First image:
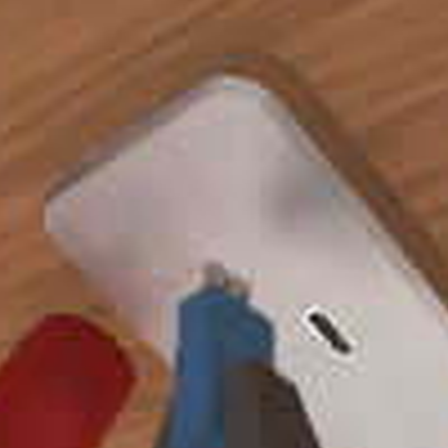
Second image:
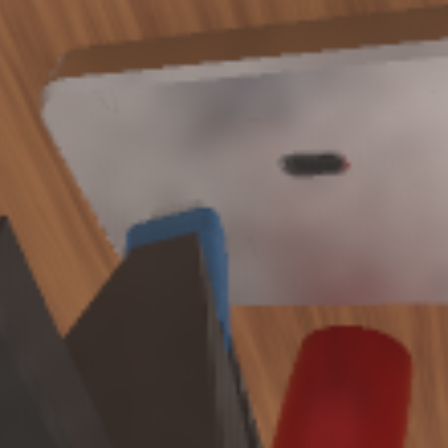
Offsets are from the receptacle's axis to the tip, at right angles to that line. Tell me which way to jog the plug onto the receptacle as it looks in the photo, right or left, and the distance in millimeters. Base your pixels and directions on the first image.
Right, 16.9 millimeters
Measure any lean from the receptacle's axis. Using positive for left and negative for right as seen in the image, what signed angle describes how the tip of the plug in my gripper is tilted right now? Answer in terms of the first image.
24°
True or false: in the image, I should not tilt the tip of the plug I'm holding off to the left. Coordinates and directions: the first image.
True
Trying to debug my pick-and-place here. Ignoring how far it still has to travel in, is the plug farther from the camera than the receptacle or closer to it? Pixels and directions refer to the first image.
Closer
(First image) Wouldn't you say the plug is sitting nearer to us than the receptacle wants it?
Yes
